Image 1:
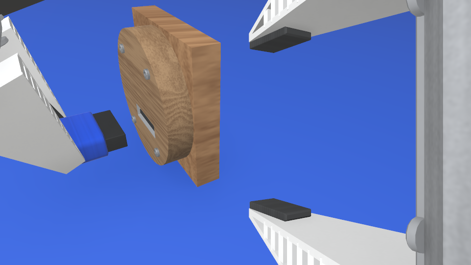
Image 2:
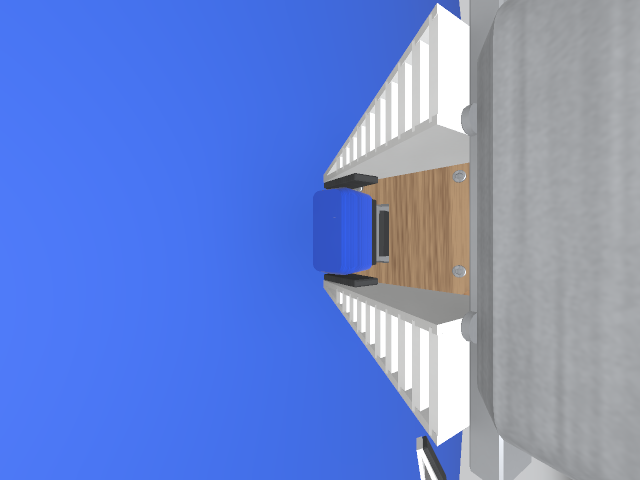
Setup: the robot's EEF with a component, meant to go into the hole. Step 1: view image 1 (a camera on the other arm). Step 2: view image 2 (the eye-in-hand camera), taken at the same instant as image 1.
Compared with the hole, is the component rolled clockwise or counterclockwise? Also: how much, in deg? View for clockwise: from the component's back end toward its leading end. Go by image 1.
0°
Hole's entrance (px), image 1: (145, 120)
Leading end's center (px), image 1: (118, 127)
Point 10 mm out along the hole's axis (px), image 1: (127, 124)
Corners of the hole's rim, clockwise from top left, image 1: (136, 102), (153, 126), (155, 138), (138, 115)
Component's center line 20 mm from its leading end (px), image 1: (79, 137)
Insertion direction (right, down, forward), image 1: [0.84, -0.28, 0.47]
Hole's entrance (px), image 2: (380, 233)
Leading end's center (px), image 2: (368, 232)
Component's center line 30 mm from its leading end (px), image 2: (333, 231)
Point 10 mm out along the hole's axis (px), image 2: (372, 232)
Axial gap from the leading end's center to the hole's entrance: 15 mm
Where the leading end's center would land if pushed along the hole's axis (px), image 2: (380, 233)
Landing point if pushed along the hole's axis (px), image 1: (145, 120)
